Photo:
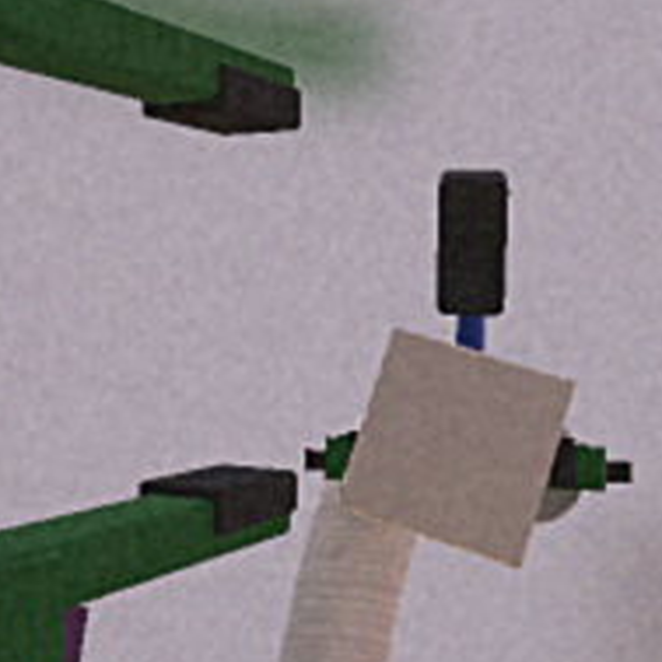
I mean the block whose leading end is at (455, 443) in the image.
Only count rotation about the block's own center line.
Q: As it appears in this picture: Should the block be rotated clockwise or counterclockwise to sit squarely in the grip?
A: counterclockwise
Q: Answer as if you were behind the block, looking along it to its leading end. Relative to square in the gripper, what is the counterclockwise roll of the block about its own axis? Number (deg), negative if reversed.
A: 16.0
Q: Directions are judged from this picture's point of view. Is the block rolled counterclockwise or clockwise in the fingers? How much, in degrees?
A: clockwise, 16.0 deg
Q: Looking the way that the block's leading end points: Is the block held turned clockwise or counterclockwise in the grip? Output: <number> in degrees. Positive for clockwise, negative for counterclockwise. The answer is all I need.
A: -16.0
